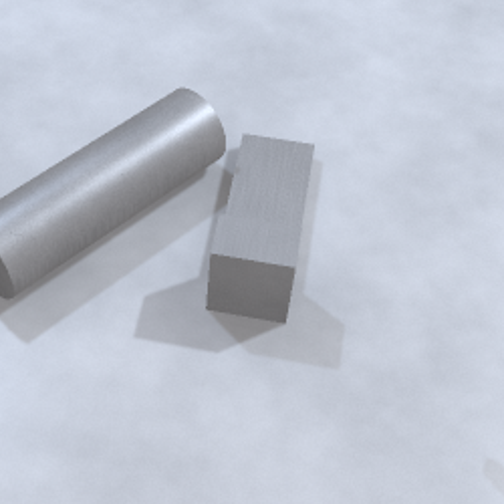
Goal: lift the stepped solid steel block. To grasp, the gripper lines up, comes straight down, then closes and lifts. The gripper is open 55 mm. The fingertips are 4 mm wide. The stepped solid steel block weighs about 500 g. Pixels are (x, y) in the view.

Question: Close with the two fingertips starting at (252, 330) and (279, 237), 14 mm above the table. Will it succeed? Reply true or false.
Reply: true
